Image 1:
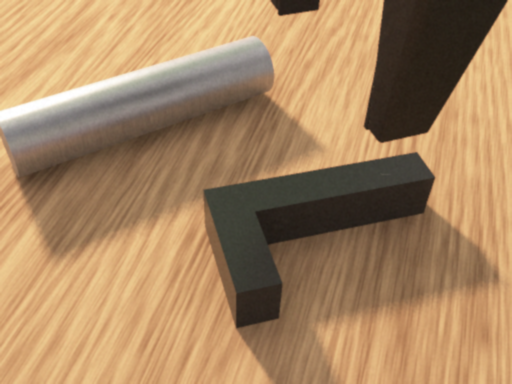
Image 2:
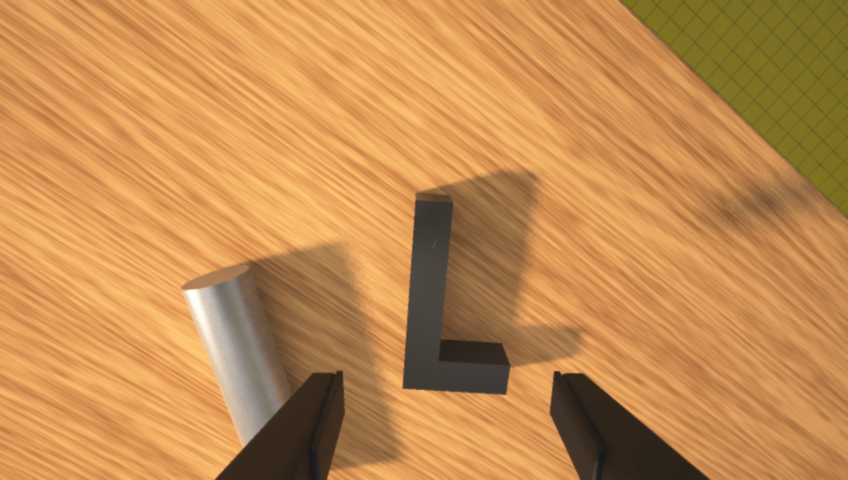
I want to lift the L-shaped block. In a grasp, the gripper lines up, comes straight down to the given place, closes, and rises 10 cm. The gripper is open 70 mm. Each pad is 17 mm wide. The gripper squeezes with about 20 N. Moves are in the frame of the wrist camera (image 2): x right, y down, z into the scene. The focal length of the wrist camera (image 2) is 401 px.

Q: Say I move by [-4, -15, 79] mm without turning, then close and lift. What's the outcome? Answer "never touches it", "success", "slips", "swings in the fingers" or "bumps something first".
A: success

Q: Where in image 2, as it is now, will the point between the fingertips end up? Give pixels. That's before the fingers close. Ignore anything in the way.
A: [431, 307]
